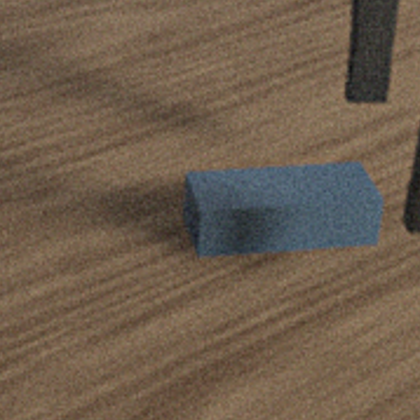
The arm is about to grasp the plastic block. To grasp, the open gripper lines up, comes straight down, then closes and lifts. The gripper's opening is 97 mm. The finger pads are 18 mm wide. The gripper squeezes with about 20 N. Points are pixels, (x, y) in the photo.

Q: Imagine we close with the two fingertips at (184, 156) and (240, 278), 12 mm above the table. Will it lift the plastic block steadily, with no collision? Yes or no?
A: Yes
